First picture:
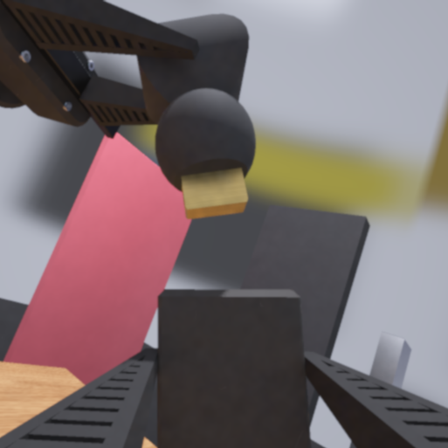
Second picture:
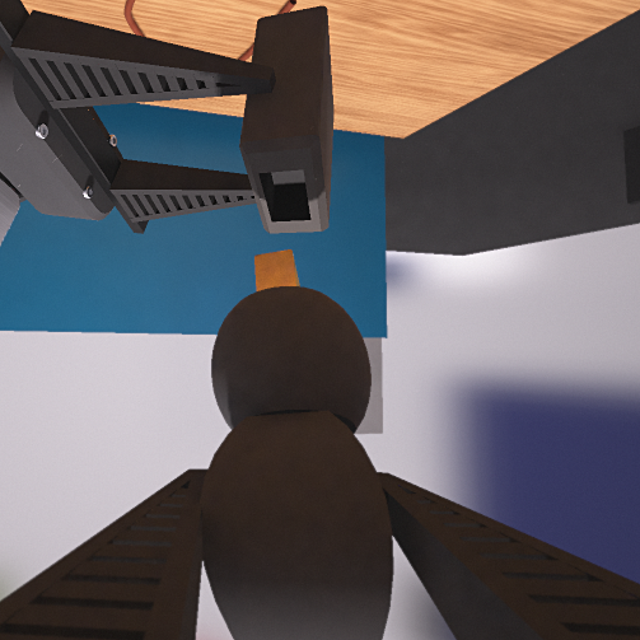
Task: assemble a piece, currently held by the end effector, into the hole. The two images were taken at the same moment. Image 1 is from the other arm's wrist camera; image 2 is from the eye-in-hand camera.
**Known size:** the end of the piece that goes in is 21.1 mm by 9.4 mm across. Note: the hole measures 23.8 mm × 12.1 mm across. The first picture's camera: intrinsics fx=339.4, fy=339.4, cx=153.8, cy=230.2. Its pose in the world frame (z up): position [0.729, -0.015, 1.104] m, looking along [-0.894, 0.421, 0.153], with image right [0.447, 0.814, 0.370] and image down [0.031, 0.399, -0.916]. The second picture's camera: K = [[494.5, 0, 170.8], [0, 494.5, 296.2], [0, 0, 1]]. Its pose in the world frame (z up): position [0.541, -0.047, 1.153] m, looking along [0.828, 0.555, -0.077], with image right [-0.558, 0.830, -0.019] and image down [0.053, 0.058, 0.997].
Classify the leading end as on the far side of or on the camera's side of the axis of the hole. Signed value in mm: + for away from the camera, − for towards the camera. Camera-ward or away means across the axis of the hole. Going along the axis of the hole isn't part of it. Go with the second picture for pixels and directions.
-2.8
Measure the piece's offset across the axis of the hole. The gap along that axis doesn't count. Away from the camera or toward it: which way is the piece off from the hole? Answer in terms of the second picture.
toward
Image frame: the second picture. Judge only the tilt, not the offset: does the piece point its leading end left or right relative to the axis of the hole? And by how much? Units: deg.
Left, 8°
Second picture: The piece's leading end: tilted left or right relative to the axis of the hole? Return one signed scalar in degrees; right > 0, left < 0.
-8
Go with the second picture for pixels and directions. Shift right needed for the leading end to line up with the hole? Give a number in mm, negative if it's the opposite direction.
0.0
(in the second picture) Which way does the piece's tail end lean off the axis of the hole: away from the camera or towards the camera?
Towards
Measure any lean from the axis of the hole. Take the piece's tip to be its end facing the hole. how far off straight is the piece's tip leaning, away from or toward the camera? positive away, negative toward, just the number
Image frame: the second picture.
+9°
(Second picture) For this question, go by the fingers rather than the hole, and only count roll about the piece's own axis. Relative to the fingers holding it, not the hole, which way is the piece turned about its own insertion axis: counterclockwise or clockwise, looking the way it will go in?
Counterclockwise
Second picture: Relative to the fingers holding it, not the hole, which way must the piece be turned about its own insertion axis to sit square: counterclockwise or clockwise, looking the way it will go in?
Clockwise
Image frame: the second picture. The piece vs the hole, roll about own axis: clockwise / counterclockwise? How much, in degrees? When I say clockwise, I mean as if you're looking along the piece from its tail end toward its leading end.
Counterclockwise, 1°
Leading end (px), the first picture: (216, 210)
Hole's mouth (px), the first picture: (226, 289)
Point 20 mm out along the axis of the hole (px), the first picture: (225, 230)
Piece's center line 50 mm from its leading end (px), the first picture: (195, 97)
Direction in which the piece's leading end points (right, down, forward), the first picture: [0.10, 0.93, -0.36]
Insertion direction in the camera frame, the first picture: [-0.01, 0.98, -0.18]
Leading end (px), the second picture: (279, 275)
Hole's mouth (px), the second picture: (286, 198)
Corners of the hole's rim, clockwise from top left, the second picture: (258, 173), (303, 169), (311, 220), (271, 221)
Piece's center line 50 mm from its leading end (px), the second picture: (297, 467)
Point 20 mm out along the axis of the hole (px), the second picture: (280, 257)
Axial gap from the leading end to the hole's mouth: 27.1 mm
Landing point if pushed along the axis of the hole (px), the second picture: (286, 192)
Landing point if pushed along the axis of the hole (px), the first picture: (218, 289)
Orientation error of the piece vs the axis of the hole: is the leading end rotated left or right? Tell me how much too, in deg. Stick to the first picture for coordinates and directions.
Right, 8°
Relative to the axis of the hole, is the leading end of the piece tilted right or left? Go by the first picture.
Right
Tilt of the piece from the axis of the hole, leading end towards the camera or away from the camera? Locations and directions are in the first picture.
Towards
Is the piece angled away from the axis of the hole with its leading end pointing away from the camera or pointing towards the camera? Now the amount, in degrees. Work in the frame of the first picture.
Towards, 9°
